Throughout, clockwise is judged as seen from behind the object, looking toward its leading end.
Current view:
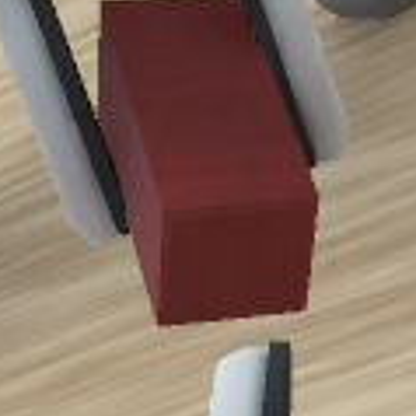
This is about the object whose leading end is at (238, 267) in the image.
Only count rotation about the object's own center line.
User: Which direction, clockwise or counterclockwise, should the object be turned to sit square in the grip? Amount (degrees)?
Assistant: 19° clockwise
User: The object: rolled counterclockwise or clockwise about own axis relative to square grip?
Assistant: counterclockwise
